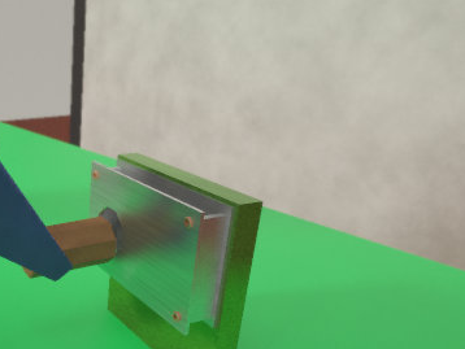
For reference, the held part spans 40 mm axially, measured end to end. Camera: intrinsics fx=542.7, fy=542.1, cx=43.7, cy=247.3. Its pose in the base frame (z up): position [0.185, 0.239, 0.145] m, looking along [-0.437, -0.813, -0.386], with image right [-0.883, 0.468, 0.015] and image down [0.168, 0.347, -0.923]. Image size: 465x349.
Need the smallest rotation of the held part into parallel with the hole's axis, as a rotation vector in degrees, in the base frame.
[0, -3, 3]
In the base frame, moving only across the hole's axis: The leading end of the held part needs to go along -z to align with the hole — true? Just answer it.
no
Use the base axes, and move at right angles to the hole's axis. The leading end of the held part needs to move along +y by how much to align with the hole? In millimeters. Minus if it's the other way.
+0.3
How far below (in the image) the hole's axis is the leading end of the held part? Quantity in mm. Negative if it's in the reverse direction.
+3.6
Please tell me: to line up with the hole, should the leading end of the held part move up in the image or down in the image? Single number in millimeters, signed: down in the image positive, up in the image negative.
-3.6
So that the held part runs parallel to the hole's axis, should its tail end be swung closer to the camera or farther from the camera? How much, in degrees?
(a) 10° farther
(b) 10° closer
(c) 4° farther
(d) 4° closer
d
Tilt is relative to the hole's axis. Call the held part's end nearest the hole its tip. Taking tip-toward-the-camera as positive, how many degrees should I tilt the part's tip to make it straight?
-4 degrees
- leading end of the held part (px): [106, 239]
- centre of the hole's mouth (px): [109, 230]
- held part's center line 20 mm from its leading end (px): [66, 246]
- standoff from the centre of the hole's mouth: 1.2 mm
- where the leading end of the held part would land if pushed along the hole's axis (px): [108, 238]
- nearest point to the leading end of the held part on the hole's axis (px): [107, 231]
